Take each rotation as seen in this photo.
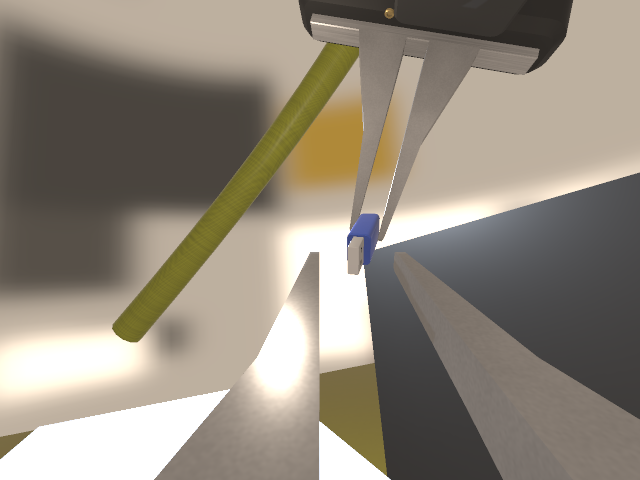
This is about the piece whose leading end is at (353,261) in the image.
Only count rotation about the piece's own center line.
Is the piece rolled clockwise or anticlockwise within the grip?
Anticlockwise
